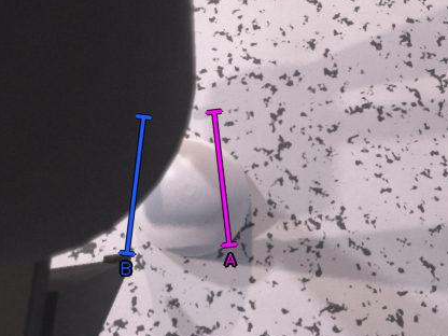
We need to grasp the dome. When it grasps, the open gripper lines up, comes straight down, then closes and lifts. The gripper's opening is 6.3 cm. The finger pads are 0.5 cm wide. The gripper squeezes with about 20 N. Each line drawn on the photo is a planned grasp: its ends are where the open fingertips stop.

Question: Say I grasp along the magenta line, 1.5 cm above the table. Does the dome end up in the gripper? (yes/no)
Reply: no
